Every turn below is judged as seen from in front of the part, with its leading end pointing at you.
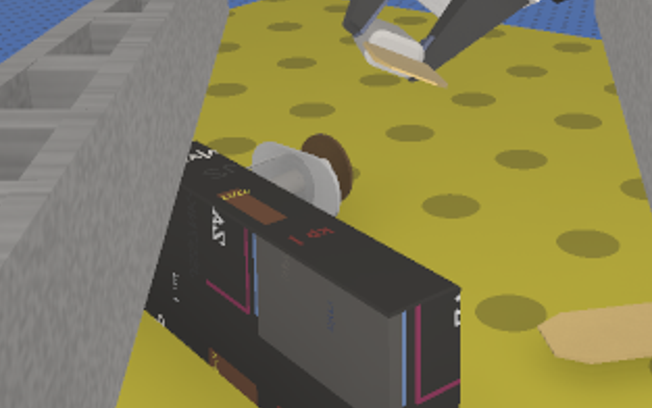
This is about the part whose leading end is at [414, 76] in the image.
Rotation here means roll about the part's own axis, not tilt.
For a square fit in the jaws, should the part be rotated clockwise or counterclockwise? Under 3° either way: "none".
clockwise
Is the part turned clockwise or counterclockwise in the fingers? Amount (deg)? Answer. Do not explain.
counterclockwise, 18°
